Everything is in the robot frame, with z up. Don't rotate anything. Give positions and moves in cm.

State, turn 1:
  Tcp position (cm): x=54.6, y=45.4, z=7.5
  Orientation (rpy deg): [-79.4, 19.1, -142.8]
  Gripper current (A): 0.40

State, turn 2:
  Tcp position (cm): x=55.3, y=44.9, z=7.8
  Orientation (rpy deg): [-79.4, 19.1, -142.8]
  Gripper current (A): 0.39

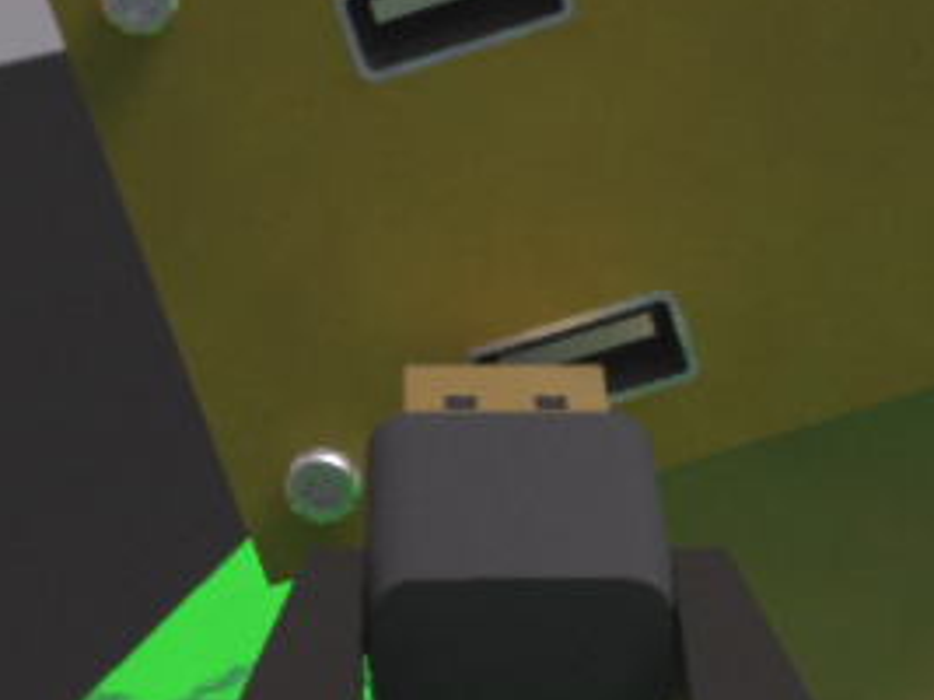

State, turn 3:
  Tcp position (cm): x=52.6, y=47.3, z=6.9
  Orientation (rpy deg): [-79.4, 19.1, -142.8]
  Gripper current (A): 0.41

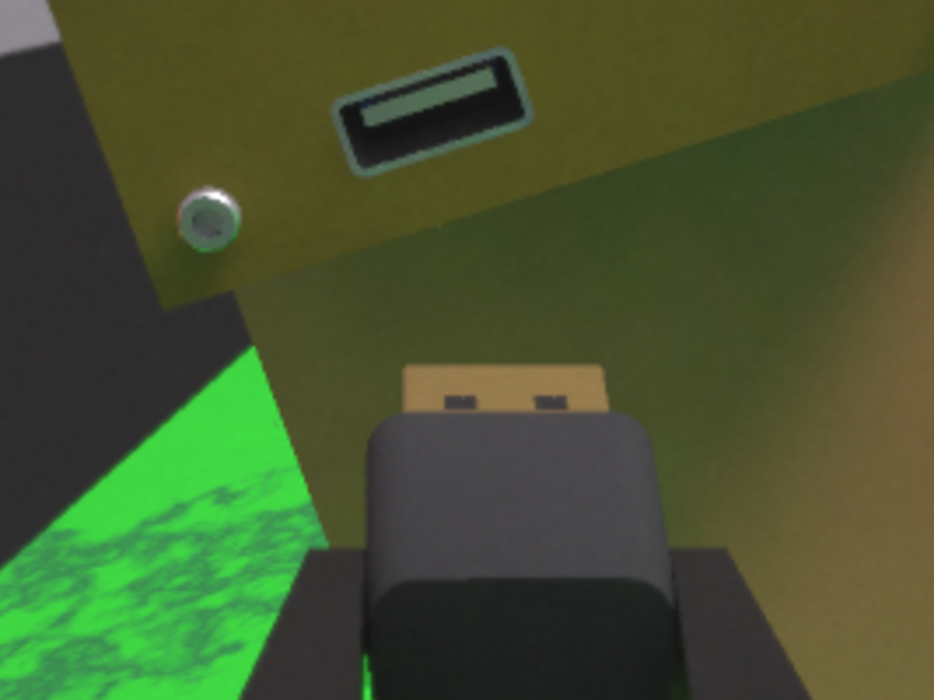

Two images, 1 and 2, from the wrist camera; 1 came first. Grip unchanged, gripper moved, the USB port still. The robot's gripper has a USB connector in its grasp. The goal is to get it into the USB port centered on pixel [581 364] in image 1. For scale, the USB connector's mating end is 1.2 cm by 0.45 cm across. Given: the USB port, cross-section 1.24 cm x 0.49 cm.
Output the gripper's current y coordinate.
47.3 cm
